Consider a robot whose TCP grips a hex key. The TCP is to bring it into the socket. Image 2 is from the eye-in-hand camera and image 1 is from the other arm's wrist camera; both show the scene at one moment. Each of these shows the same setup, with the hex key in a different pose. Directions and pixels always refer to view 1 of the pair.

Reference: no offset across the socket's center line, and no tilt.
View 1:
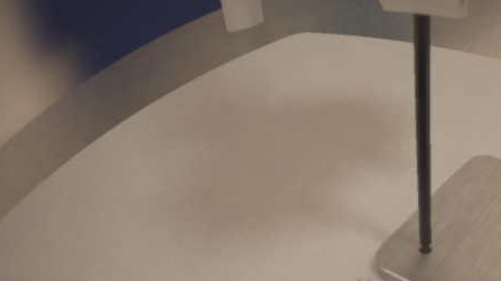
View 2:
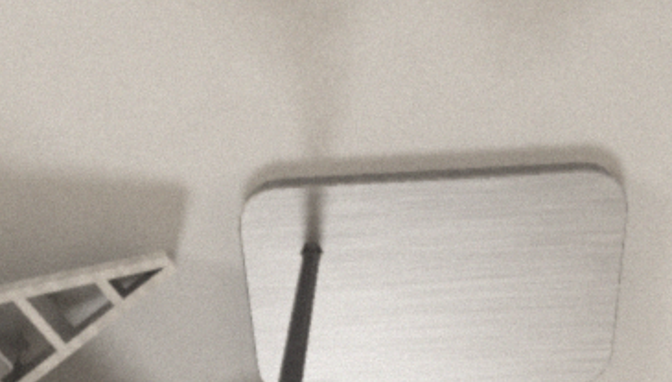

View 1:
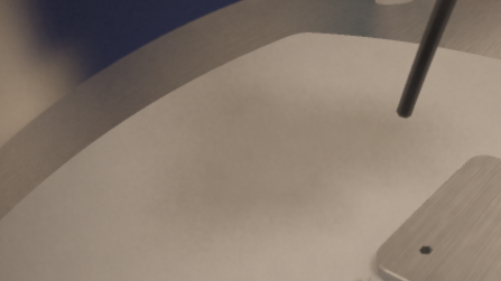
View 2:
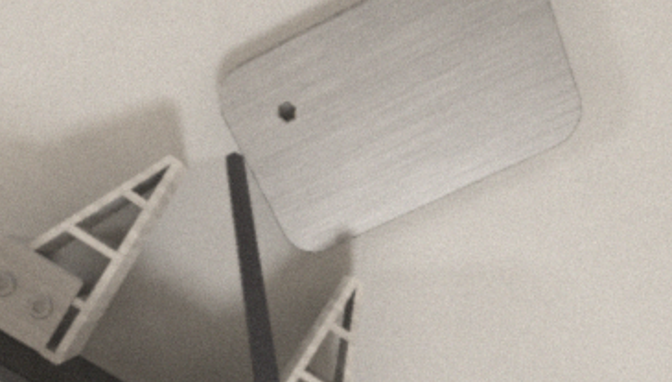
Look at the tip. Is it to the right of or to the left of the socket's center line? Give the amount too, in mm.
Left, 4.1 mm
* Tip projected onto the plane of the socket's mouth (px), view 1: (411, 255)

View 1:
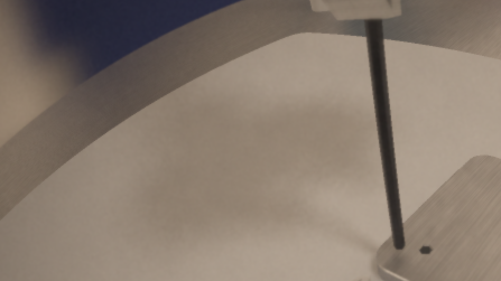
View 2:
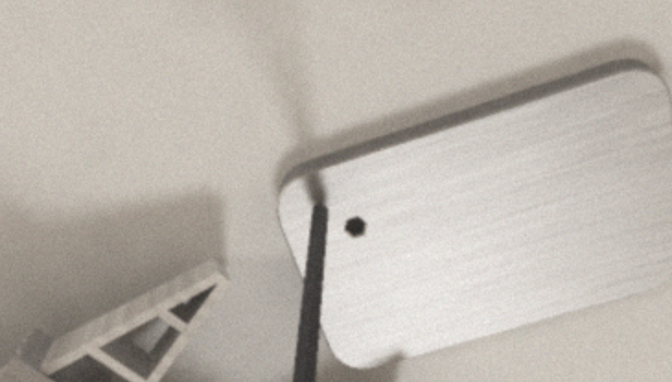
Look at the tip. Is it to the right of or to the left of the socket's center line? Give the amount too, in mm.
Left, 7.2 mm
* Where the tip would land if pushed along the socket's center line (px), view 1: (400, 251)

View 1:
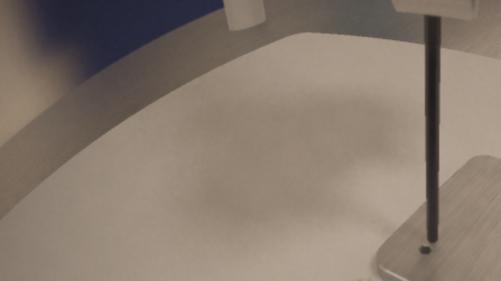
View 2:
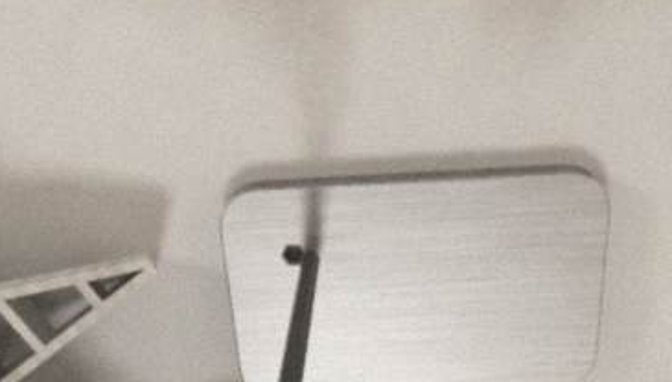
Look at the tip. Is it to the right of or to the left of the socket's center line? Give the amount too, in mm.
Right, 2.0 mm
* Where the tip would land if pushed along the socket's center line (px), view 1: (432, 242)

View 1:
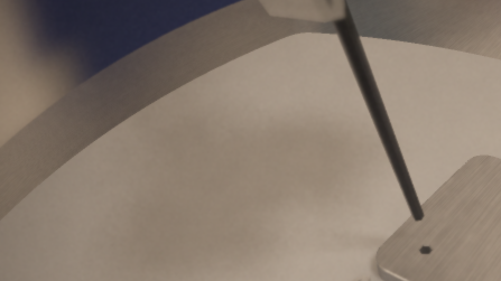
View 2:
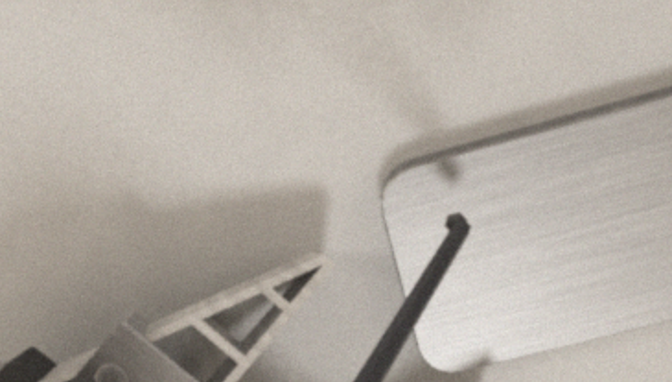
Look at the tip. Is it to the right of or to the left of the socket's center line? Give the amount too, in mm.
Left, 1.6 mm
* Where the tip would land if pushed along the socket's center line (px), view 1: (419, 244)
